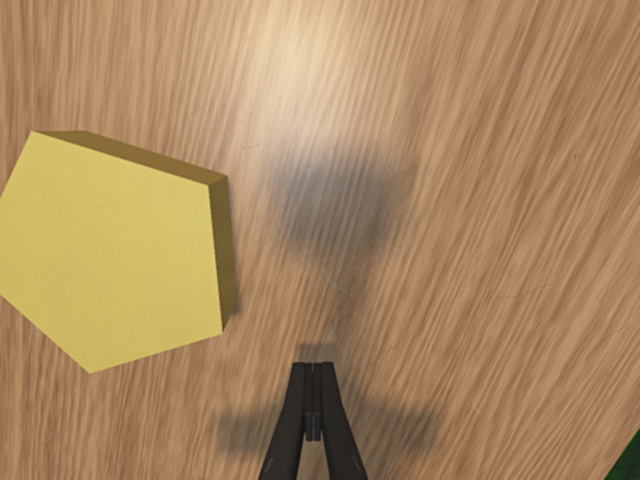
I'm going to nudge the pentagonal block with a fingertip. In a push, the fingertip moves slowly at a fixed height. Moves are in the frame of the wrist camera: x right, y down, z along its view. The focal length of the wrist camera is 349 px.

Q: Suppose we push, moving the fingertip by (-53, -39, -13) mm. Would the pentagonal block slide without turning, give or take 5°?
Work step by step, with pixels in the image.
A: The push goes from (313, 375) to (136, 265).
In the image, it goes mostly left.
The center of mass is at (126, 252). Projected to the push's height, it's at (117, 257).
The push's line passes through the center of mass.
Pushing left, through the center of mass, slides it with almost no turn.
Answer: Yes
